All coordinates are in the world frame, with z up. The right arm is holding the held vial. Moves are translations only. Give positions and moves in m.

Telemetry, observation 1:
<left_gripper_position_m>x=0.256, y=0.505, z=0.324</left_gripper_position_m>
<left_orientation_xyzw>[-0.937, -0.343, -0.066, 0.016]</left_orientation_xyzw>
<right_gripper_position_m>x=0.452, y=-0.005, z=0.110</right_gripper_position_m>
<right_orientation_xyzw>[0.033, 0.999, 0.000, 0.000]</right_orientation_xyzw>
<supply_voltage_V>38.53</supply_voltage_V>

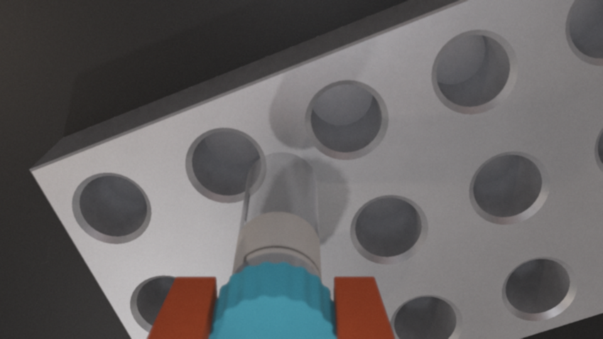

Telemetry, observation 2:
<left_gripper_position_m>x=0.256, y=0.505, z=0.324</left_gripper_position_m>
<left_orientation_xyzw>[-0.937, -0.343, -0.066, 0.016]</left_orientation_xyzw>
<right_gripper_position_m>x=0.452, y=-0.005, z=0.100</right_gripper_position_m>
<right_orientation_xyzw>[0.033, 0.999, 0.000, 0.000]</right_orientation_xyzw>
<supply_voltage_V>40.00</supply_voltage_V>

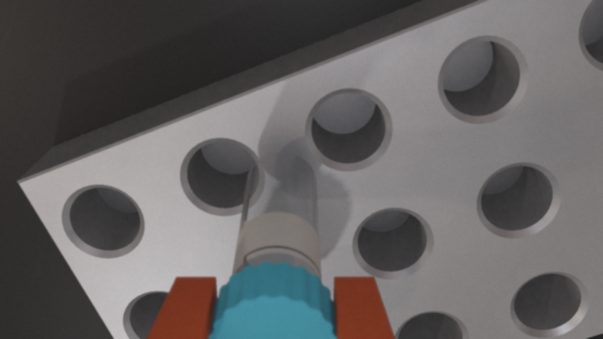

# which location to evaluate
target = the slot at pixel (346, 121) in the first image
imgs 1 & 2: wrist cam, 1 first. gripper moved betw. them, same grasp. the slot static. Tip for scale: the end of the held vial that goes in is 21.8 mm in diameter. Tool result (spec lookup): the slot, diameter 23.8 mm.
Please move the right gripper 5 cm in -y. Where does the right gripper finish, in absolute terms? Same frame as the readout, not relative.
x=0.452, y=-0.055, z=0.100
